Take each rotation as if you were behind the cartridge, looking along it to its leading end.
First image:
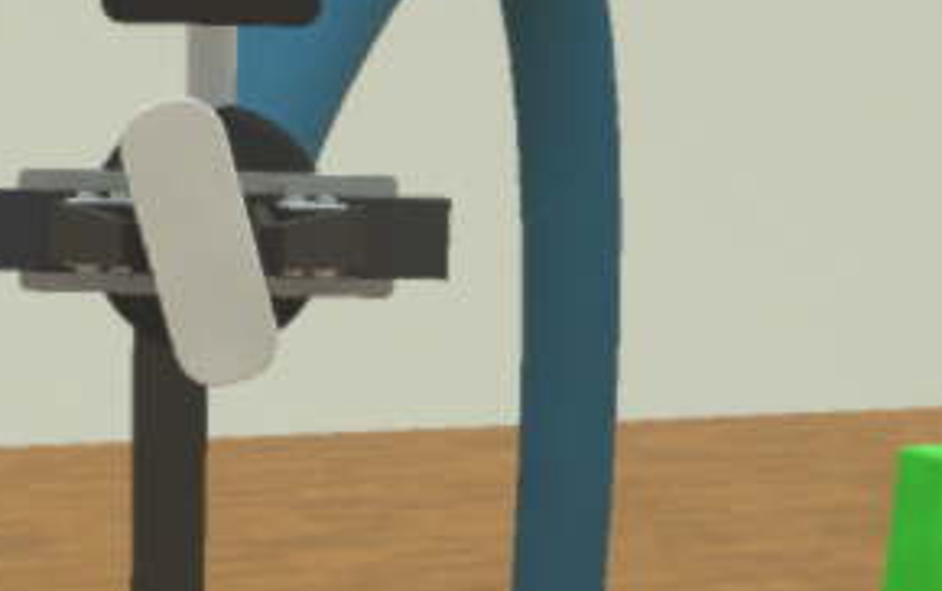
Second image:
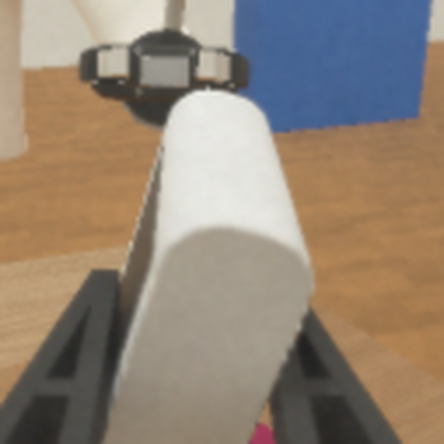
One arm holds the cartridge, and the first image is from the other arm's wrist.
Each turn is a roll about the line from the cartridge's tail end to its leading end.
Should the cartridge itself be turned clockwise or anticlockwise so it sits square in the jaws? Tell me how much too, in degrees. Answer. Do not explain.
anticlockwise, 17°
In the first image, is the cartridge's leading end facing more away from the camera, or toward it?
toward
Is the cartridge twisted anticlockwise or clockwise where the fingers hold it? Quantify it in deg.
clockwise, 17°
